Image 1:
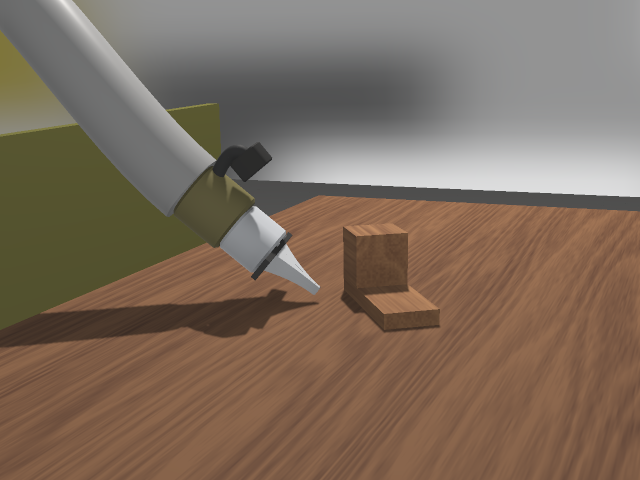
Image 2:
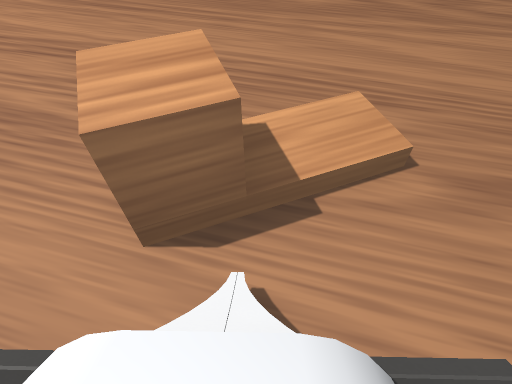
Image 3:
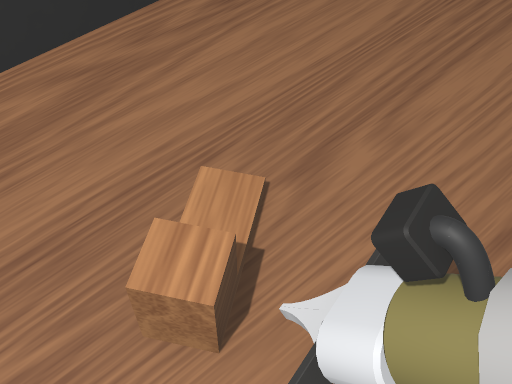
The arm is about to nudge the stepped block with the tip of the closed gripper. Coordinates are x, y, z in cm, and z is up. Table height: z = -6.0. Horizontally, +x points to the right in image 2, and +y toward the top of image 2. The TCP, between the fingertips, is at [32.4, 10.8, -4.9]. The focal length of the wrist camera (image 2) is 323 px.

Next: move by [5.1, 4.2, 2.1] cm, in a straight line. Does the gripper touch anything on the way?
No

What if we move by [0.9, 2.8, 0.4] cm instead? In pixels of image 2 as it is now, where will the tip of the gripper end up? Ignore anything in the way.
[259, 219]
